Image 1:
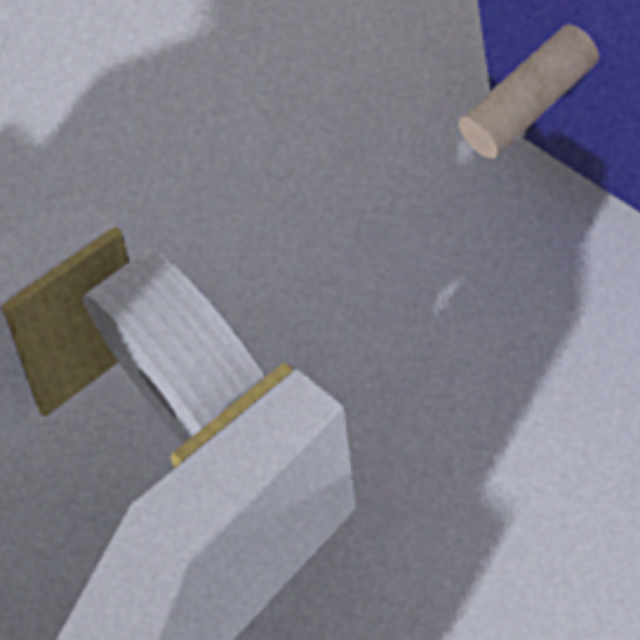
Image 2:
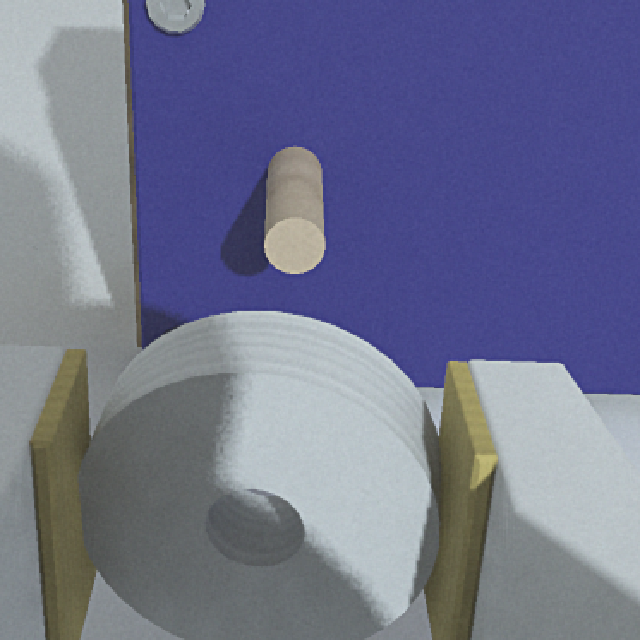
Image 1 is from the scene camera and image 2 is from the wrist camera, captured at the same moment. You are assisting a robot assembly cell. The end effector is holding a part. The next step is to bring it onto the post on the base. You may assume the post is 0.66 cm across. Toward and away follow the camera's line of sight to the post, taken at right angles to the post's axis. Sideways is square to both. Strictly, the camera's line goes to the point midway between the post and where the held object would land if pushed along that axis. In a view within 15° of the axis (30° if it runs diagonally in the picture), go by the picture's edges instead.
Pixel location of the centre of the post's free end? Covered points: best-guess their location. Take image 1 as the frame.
(477, 138)
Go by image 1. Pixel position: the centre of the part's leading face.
(220, 344)
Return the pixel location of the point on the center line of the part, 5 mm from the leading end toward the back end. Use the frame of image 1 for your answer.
(185, 371)
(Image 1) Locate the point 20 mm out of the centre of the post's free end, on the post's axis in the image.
(368, 238)
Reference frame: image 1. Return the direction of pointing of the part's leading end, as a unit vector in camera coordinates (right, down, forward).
[0.73, -0.56, 0.39]
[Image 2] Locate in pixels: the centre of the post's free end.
(294, 246)
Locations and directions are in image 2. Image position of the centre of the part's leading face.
(269, 459)
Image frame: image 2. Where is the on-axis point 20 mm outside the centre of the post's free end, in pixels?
(295, 338)
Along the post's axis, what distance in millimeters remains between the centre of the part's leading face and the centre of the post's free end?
41.9 mm
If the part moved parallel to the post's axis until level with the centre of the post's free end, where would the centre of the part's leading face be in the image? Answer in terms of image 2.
(275, 234)
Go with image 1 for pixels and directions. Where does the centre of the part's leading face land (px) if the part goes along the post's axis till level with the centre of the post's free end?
(464, 123)
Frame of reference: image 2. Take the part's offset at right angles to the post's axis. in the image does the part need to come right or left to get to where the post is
right
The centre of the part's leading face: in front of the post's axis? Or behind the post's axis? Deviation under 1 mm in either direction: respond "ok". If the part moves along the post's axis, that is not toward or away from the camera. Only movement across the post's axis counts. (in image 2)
In front
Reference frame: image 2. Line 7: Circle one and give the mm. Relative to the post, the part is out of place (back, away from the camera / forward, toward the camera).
Forward, toward the camera, 1.3 mm
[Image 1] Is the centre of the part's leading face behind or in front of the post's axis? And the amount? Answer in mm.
0.1 mm behind
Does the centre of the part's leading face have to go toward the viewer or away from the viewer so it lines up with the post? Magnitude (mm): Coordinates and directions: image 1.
0.1 mm toward
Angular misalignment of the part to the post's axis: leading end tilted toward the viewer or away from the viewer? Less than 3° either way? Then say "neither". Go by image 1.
Toward
